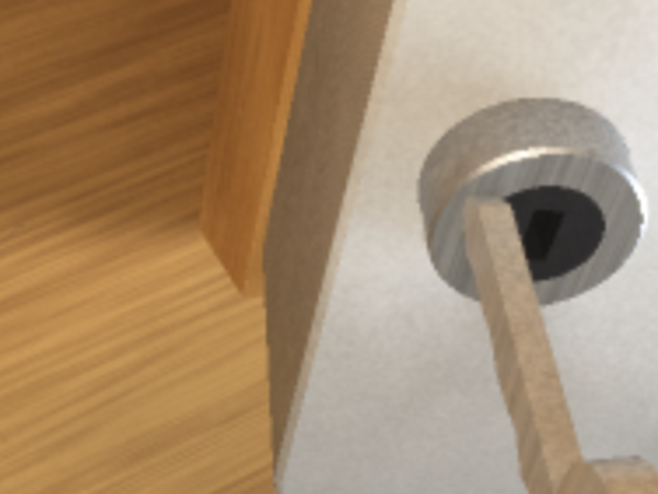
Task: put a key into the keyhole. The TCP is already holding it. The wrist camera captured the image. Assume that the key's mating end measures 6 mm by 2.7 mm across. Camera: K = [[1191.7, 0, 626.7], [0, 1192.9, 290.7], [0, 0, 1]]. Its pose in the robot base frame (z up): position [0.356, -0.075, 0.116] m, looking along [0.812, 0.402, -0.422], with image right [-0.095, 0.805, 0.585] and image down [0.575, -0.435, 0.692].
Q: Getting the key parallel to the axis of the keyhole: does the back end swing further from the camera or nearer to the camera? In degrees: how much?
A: nearer, 4°
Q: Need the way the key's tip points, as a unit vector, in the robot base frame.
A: [0.07, 0.36, -0.93]
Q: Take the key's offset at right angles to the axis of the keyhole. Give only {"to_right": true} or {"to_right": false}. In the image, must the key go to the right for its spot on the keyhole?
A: {"to_right": true}
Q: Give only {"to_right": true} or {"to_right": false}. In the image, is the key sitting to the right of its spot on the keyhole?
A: {"to_right": false}
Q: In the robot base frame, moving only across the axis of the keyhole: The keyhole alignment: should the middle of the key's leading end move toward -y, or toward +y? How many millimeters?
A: +y, 4.8 mm
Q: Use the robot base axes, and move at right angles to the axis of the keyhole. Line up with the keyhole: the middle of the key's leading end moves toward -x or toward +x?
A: +x
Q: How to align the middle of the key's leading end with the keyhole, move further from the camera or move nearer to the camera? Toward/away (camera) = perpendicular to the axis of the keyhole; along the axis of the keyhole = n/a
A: further
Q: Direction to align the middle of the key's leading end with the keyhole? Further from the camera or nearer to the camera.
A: further
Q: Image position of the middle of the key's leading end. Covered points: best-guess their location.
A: (480, 204)
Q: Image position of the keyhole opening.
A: (539, 235)
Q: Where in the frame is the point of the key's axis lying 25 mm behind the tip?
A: (548, 459)
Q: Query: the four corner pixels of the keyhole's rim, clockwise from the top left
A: (534, 208), (565, 211), (544, 261), (514, 258)
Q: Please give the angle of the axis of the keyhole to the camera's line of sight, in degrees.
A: 46°
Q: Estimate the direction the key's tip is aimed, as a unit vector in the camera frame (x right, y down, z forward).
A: [-0.26, -0.76, 0.59]
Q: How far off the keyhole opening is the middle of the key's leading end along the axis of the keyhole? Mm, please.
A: 2.6 mm
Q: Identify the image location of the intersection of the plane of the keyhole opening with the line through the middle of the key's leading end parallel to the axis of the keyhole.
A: (475, 184)
